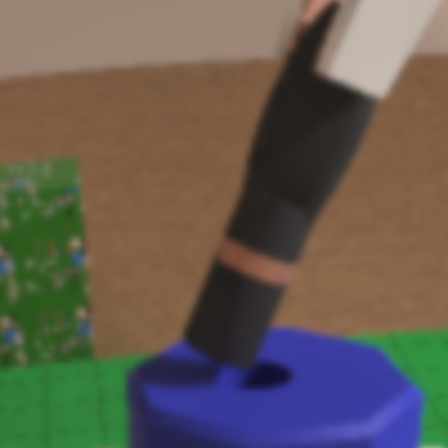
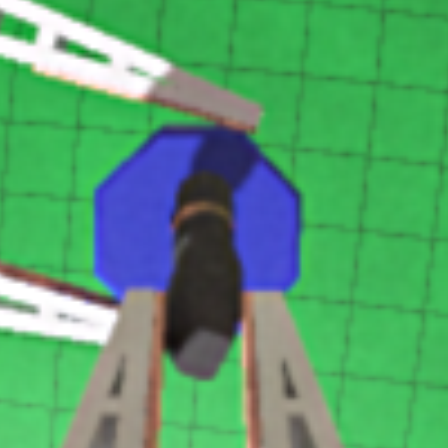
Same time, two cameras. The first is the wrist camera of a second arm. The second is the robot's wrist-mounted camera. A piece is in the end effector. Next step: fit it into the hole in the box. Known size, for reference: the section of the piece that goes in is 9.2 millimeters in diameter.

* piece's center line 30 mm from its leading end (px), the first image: (317,114)
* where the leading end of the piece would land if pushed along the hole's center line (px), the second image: (204,194)
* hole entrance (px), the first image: (253,374)
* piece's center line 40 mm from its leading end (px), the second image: (202,343)
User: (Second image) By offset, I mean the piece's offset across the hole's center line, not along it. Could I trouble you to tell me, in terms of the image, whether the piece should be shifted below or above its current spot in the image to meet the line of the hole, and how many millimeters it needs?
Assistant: Below, 4.3 mm
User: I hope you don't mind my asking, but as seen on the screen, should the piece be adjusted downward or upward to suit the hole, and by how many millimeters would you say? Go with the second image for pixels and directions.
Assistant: Downward, 4.3 mm
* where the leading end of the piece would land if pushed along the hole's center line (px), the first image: (217,375)
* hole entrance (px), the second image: (199,221)
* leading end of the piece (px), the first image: (217,351)
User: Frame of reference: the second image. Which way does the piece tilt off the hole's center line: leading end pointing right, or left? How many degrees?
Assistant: right, 1°
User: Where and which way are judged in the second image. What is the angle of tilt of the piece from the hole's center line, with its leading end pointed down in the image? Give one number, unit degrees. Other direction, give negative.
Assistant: -22
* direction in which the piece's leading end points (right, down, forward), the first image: [-0.38, 0.85, 0.35]
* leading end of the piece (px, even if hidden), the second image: (204,196)
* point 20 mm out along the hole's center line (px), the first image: (255,210)
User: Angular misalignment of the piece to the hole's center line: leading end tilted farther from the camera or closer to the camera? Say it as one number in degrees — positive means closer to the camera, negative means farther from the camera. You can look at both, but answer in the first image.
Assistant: +6
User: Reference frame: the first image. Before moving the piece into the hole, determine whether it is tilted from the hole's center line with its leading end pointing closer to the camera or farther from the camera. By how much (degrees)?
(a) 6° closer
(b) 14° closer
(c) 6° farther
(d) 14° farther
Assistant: a
